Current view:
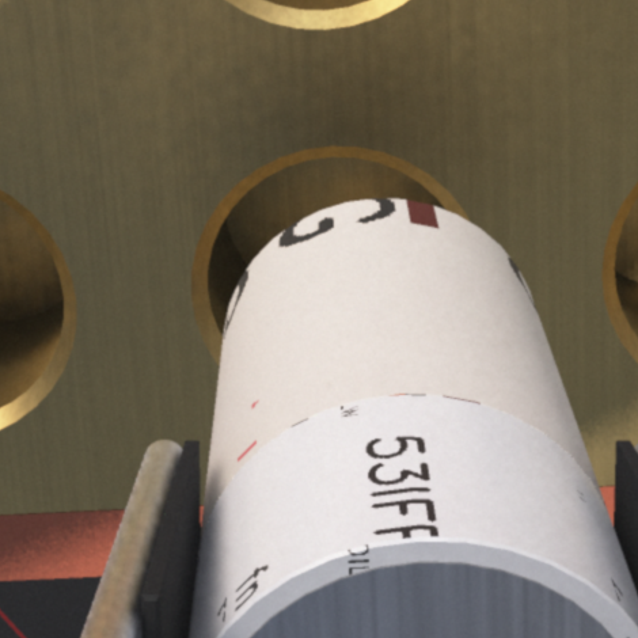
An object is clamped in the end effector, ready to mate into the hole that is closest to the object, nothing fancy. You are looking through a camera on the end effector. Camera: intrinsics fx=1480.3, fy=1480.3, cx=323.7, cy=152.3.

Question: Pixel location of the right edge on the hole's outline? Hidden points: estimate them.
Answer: x=470, y=279

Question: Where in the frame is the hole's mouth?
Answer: x=338, y=288

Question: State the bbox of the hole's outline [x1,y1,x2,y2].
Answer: [206, 161, 469, 408]

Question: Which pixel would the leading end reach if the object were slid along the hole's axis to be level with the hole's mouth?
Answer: x=369, y=233

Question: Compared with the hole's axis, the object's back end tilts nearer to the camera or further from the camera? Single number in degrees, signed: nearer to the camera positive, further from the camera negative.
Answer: -3

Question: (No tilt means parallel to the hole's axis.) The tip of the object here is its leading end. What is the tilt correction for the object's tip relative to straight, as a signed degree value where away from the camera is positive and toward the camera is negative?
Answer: +3°

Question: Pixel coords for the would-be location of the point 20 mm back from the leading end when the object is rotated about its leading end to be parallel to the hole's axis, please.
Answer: x=390, y=431

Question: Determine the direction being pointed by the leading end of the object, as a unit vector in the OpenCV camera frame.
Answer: [-0.01, -0.32, 0.95]

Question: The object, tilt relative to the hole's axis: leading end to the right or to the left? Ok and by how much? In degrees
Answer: 0°

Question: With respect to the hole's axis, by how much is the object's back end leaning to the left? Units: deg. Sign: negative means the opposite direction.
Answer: 0

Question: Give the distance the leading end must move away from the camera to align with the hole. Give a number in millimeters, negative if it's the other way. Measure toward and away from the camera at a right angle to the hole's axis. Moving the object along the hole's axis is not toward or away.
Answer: 7.2

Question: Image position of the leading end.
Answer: x=381, y=344

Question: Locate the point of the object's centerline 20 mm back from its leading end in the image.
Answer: x=391, y=441
